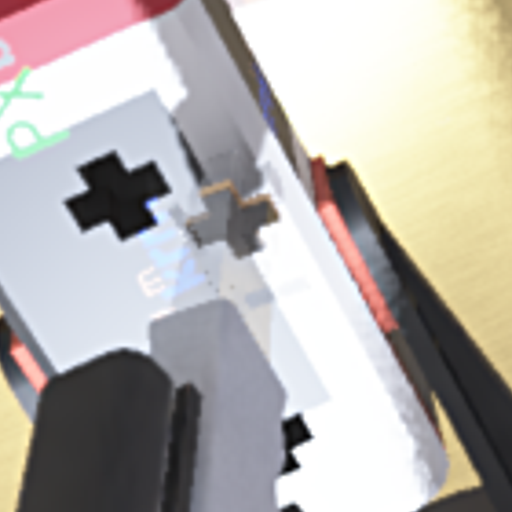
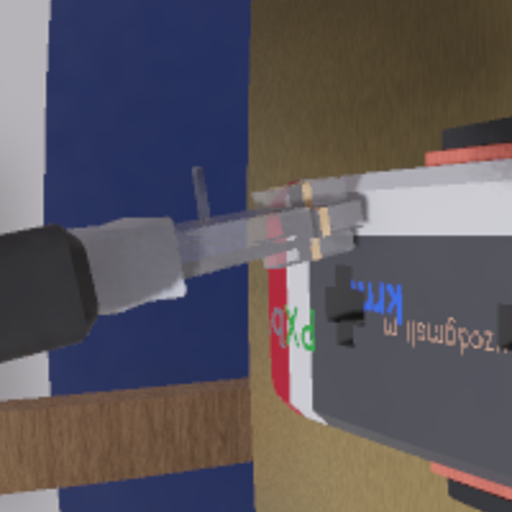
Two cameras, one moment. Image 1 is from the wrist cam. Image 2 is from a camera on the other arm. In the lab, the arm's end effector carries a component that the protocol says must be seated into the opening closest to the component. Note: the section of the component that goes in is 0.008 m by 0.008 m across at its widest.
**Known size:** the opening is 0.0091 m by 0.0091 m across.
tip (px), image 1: (237, 184)
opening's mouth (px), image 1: (118, 196)
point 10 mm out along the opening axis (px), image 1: (118, 255)
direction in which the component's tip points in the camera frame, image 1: [-0.09, -0.51, 0.85]
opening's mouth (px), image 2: (344, 305)
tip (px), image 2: (342, 213)
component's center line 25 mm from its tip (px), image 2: (130, 260)
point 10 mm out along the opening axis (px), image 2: (263, 311)
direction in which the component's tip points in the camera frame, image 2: [0.72, -0.18, 0.67]
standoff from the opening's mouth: 1.8 mm
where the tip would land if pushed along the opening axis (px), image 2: (356, 213)
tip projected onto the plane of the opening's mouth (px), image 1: (236, 175)
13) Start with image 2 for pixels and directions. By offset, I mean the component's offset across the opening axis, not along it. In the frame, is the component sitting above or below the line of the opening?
Above
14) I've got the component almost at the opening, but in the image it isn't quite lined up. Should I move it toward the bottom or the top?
bottom
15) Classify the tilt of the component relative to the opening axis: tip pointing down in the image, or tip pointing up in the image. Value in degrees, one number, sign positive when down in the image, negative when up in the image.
-10
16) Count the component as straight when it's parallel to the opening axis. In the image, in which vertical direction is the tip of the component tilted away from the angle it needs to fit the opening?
Up
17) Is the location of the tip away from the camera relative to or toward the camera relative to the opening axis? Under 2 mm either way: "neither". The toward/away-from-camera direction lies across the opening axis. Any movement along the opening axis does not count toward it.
toward
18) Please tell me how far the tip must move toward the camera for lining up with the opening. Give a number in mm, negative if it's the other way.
-3.6
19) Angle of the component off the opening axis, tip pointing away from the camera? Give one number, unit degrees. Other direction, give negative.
5
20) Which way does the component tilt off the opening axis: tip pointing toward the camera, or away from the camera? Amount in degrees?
away, 5°
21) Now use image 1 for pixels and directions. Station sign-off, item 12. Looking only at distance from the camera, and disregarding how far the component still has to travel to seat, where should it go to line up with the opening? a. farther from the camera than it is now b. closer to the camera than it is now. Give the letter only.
a
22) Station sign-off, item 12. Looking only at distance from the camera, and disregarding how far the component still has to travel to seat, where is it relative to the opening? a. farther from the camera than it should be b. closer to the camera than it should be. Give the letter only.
b
